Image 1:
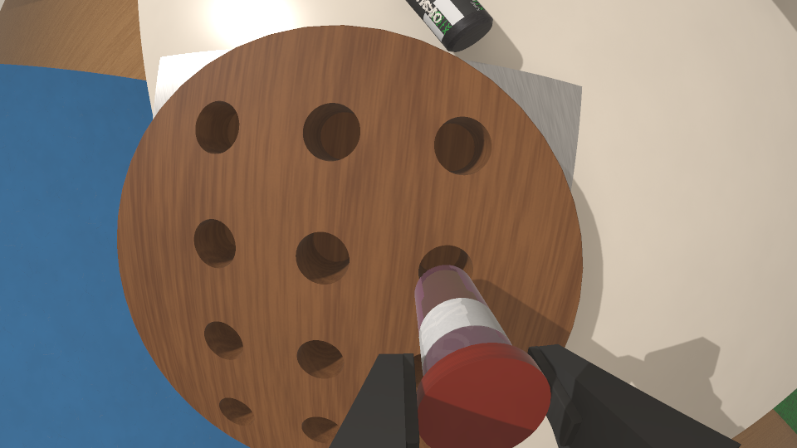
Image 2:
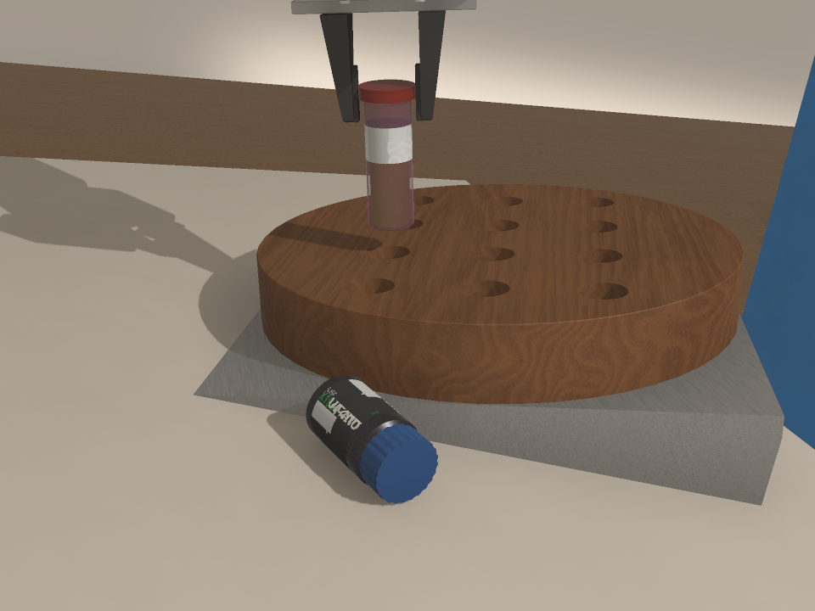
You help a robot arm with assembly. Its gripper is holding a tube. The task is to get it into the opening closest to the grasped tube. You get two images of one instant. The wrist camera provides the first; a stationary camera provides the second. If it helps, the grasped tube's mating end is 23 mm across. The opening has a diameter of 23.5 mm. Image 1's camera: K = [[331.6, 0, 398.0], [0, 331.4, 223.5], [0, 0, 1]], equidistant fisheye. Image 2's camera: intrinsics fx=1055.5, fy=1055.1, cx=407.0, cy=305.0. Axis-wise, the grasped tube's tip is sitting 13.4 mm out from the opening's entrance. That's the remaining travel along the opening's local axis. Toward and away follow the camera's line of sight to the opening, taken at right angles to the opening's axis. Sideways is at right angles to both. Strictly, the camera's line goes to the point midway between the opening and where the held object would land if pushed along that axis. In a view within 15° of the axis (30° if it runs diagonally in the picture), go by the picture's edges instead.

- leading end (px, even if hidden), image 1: (444, 292)
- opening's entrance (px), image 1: (446, 271)
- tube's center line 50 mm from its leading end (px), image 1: (468, 362)
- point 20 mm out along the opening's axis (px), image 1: (453, 290)
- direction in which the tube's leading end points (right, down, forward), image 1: [0.01, -0.16, 0.99]
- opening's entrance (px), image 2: (387, 252)
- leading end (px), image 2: (391, 224)
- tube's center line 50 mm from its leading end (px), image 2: (388, 126)
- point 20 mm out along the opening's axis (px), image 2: (385, 213)
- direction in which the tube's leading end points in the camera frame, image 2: [0.02, 0.92, 0.39]
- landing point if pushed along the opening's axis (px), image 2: (392, 250)
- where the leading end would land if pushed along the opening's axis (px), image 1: (440, 279)
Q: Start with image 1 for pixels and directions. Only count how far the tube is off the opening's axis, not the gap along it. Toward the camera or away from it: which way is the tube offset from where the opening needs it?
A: Away
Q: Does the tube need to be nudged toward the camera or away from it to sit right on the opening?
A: Toward it
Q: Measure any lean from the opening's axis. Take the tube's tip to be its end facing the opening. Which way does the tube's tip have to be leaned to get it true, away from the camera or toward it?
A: Toward
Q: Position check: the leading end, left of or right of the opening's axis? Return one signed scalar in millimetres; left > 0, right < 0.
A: 3
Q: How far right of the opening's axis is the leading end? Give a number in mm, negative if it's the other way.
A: -3
